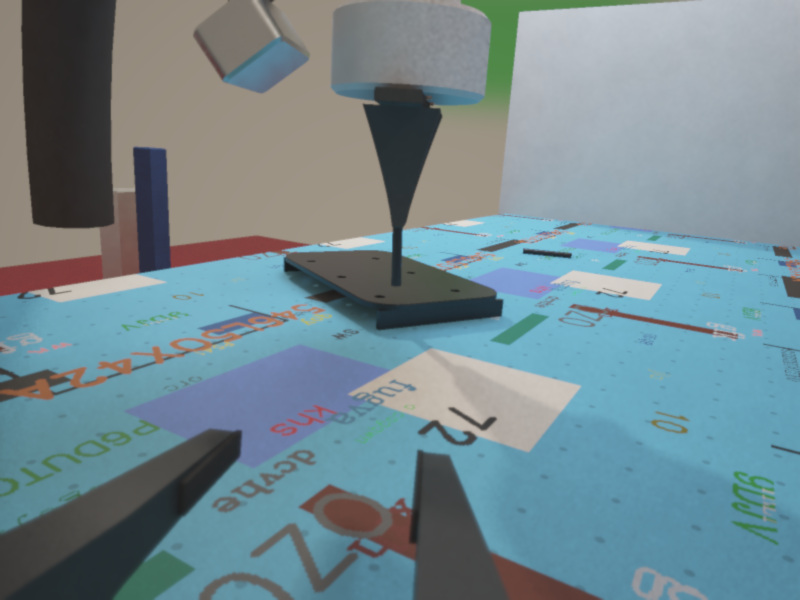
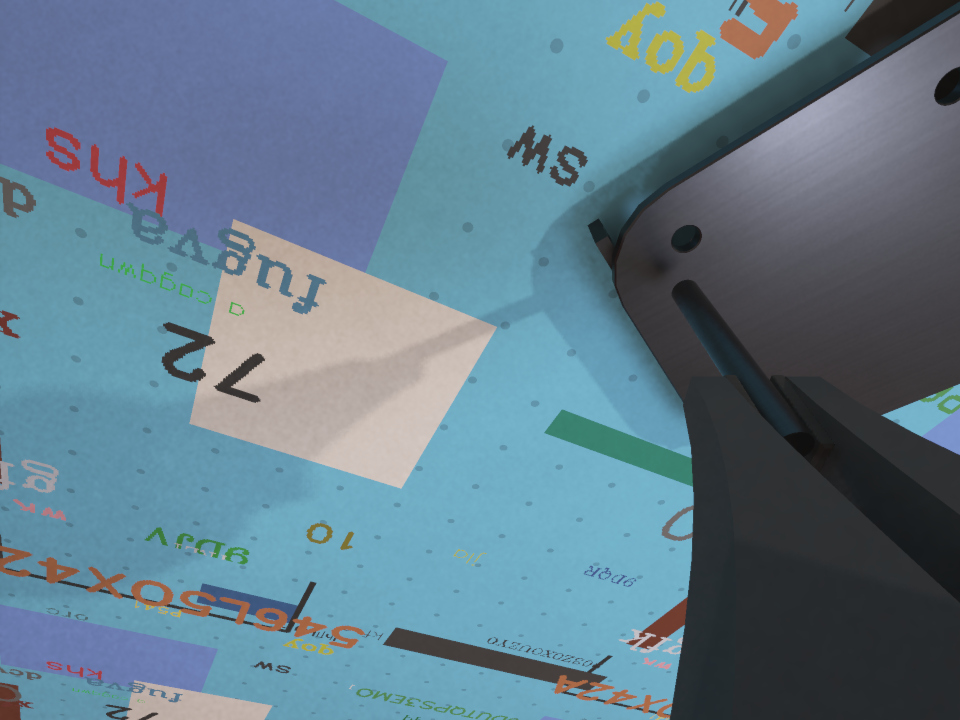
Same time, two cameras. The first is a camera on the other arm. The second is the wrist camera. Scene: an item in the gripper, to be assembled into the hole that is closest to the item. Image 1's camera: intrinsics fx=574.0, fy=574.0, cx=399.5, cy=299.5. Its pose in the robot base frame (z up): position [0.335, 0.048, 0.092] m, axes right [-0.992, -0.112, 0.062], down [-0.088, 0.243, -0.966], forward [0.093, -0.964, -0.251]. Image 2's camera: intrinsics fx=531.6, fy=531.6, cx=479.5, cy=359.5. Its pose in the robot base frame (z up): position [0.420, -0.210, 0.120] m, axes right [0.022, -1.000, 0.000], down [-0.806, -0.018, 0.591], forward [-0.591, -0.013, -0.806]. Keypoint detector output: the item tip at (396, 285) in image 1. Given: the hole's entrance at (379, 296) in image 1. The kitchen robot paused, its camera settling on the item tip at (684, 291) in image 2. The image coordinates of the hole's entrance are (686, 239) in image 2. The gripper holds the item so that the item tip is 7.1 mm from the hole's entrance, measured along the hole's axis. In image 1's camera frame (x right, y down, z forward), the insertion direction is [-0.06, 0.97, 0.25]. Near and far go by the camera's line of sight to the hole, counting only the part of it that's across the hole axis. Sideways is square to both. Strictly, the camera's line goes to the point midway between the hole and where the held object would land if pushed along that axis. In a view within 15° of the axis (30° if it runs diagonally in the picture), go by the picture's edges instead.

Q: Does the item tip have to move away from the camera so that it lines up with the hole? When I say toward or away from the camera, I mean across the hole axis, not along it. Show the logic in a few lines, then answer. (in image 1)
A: Image 1: tip at (396, 285), hole at (379, 296)
Image 2: tip at (684, 291), hole at (686, 239)
Let g be the gap along the axis, d the offset away from image 1's camera, and s the offset to the right in image 1
s ≈ 8.5 mm
In image 1 it looks 6.6 mm out along the axis: 0.97 g + 0.25 d = 6.6
In image 2 it looks -6.4 mm across the axis (right is positive): 0.79 d - 0.62 s = -6.4
Solving: g = 7.2 mm, d = -1.4 mm
Answer: yes

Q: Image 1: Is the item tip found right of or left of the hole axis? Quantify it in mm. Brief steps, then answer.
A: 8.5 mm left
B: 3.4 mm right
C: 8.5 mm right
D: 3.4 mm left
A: Tip at (396, 285), hole at (379, 296)
Gap along the axis ≈ 7.1 mm
Pushed straight in, it lands at (395, 298)
Its miss has a component of 15.6 px right
Scale that way ≈ 1.83 px/mm
Offset = 15.6 / 1.83 = 8.5 mm
Answer: C

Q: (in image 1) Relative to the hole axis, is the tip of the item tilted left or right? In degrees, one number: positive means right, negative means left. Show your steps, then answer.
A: Tip at (396, 285)
20 mm back along its center line: (397, 248)
If it were straight, that would be at (398, 249)
The difference has a component of 1.3 px left
At about 1.87 px/mm, that's 1.3 / 1.87 = 0.7 mm
Its rear end leans asin(0.7 / 20) = 2° that way, so its tip points right
Answer: 2
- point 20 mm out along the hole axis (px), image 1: (381, 260)
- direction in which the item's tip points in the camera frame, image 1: [-0.03, 0.97, 0.25]
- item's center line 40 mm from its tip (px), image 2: (770, 414)
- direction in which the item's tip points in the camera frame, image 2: [0.00, -0.56, 0.83]
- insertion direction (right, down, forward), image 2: [0.00, -0.59, 0.81]
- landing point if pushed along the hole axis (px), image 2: (674, 275)

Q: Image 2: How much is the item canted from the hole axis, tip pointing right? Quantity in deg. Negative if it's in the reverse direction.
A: -1

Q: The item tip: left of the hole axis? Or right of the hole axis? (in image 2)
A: left

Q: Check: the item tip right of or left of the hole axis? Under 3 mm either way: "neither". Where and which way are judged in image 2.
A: left
